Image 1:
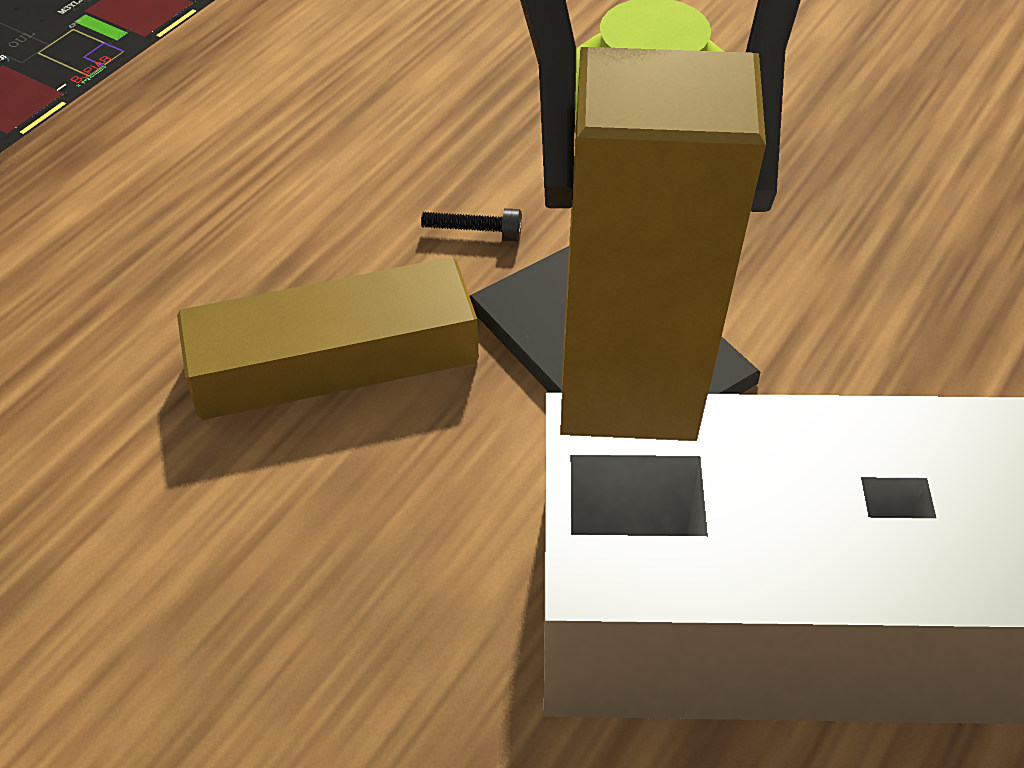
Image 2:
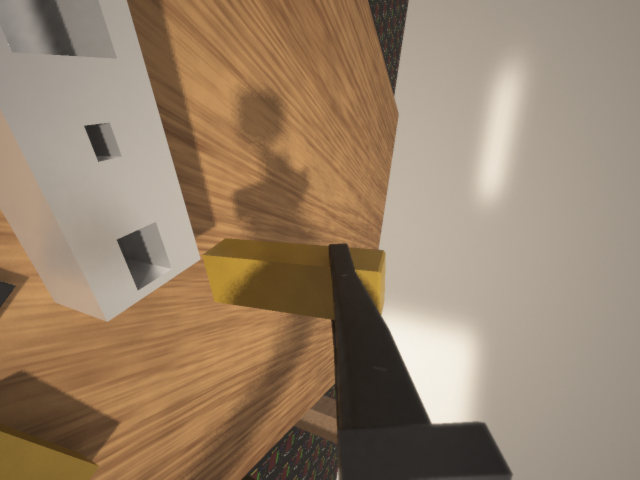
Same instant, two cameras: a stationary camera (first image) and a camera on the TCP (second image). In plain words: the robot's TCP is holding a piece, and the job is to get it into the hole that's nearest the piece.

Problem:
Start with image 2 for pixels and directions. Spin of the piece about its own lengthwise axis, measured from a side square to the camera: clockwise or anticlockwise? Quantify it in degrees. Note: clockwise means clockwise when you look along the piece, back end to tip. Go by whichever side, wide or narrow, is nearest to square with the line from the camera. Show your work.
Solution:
Across its tip, its midline runs from (212, 247) to (223, 289)
Square to the camera, that would run from (221, 245) to (214, 293)
So it's rolled about 34° anticlockwise
Answer: anticlockwise, 34 deg

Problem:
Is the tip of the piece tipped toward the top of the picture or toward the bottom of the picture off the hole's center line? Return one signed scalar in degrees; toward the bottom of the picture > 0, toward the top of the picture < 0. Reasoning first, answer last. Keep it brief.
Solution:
Tip at (218, 269)
50 mm back along its center line: (301, 278)
If it were straight, that would be at (296, 286)
The difference has a component of 8.3 px toward the top of the picture
At about 2.01 px/mm, that's 8.3 / 2.01 = 4.1 mm
Its back end leans asin(4.1 / 50) = 5° that way, so its tip points toward the bottom of the picture
Answer: 5

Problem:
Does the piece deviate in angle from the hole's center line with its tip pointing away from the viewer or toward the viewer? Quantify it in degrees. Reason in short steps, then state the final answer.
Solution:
If it were straight, the piece would be seen about 50° from end-on
It's seen about 54° from end-on
Its back end leans 54 - 50 = 4° away from the viewer, so its tip points toward the viewer
Answer: toward, 4 deg

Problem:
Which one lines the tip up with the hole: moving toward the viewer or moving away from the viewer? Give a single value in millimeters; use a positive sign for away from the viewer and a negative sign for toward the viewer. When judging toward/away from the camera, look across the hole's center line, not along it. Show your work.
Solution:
Image 2: tip at (218, 269), hole at (146, 255)
Image 1: tip at (628, 401), hole at (637, 494)
Let g be the gap along the axis, d the offset away from image 2's camera, and s the offset downward in image 2
s ≈ -0.9 mm
In image 2 it looks 35.6 mm out along the axis: 0.62 g + 0.79 d = 35.6
In image 1 it looks 20.0 mm out along the axis: 0.58 g - 0.69 d + 0.43 s = 20.0
Solving: g = 45.9 mm, d = 9.0 mm
Answer: -9.0
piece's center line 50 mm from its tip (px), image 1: (648, 254)
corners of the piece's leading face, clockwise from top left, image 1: (567, 364), (688, 369), (690, 439), (565, 433)
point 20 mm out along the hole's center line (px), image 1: (642, 445)
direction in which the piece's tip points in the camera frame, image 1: [0.00, 0.56, 0.83]
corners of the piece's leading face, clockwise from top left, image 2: (202, 255), (222, 240), (231, 281), (213, 298)
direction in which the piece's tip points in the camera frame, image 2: [-0.95, -0.07, 0.30]
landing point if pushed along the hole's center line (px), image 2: (160, 257)
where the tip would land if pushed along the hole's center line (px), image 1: (617, 519)
